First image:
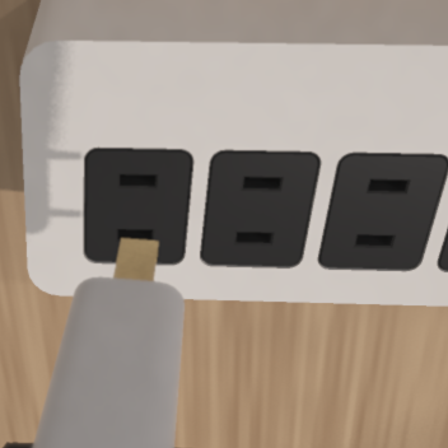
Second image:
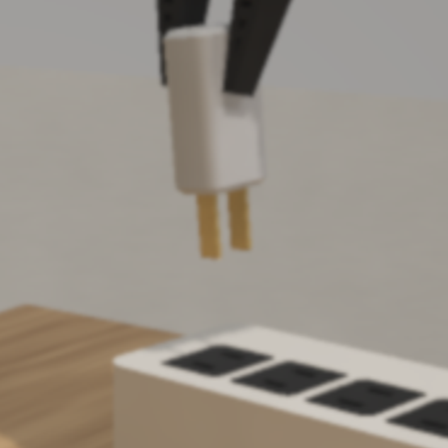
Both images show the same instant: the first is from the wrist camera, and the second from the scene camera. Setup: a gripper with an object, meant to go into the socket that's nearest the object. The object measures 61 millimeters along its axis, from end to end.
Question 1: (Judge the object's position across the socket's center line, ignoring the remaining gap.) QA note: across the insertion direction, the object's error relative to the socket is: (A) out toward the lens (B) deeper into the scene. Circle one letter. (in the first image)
A
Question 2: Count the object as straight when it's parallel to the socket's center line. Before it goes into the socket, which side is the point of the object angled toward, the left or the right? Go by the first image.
It's angled toward the right.
